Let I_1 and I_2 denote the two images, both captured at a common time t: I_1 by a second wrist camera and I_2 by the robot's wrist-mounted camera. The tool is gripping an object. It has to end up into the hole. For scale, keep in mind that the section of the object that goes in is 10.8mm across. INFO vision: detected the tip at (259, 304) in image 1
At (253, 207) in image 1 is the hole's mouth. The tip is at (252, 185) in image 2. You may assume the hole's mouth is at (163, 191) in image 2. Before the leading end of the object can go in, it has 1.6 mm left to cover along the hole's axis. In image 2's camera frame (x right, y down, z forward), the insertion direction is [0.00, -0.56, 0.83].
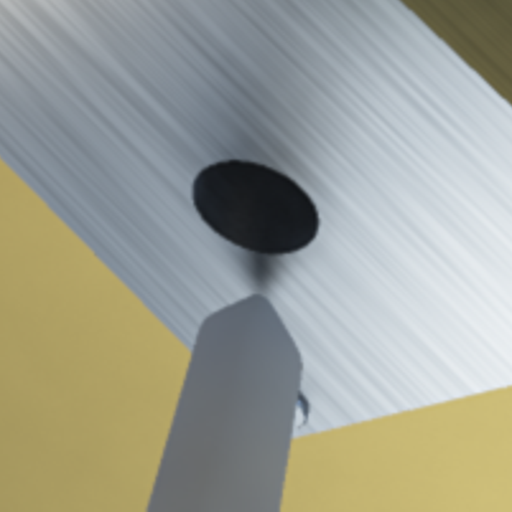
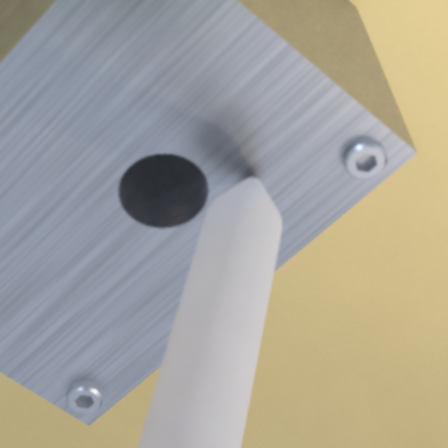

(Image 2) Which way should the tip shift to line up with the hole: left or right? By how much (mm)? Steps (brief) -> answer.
Tip at (252, 185), hole at (163, 191)
Gap along the axis ≈ 1.6 mm
Pushed straight in, it lands at (251, 178)
Its miss has a component of 89.1 px right
Scale that way ≈ 6.75 px/mm
Offset = 89.1 / 6.75 = 13.2 mm
So: left, 13.2 mm

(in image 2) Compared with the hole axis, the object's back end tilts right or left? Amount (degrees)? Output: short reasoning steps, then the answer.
Tip at (252, 185)
30 mm back along its center line: (220, 316)
If it were straight, that would be at (275, 320)
The difference has a component of 53.9 px left
At about 8.12 px/mm, that's 53.9 / 8.12 = 6.6 mm
Its back end leans asin(6.6 / 30) = 13° that way, so its tip points right
So: left, 13°

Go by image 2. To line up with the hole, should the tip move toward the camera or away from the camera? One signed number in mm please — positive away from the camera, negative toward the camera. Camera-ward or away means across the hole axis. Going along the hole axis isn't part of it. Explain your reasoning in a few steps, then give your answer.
Image 2: tip at (252, 185), hole at (163, 191)
Image 1: tip at (259, 304), hole at (253, 207)
Let g be the gap along the axis, d the offset away from image 2's camera, and s the offset to the right in image 2
s ≈ 13.2 mm
In image 2 it looks -0.4 mm out along the axis: 0.56 g + 0.82 d - 0.06 s = -0.4
In image 1 it looks 2.9 mm across the axis (right is positive): -0.98 d + 0.17 s = 2.9
Solving: g = 1.7 mm, d = -0.7 mm
So: 0.7
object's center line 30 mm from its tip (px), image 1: (221, 475)
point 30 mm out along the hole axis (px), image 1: (204, 415)
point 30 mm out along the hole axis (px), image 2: (169, 325)
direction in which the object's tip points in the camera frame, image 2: [0.22, -0.54, 0.81]
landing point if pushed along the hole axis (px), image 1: (262, 294)

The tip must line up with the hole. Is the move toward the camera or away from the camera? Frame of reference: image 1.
toward

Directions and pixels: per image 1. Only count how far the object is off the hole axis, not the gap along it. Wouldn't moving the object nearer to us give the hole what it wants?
Yes
